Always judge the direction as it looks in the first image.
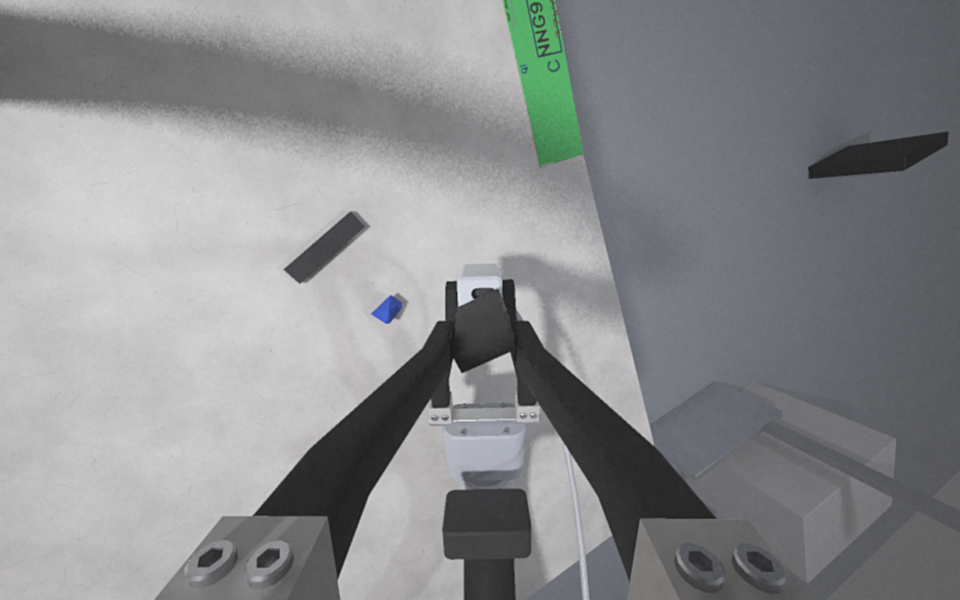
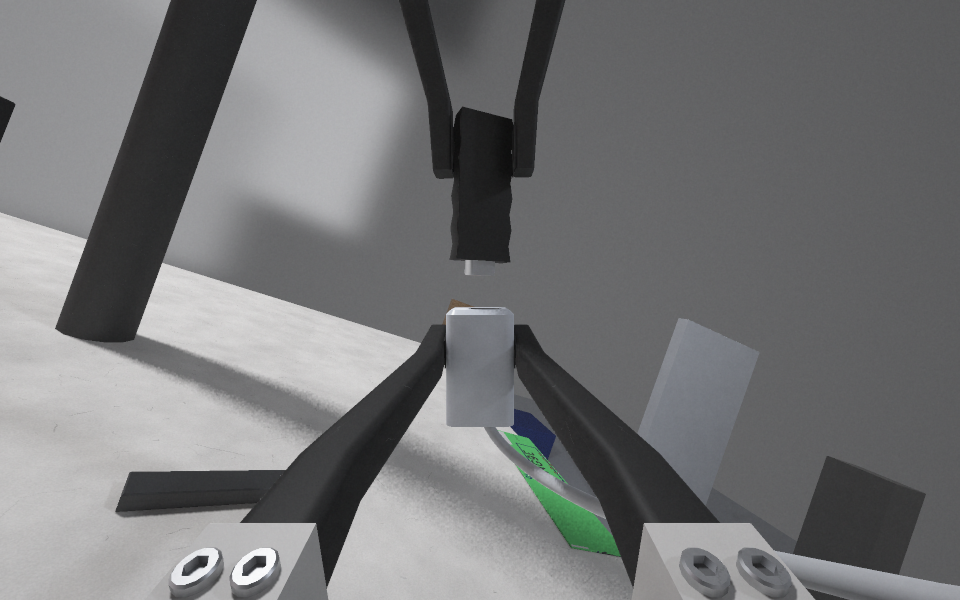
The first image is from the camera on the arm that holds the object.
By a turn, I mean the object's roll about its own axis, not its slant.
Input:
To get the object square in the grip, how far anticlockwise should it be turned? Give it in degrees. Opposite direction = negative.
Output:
-25
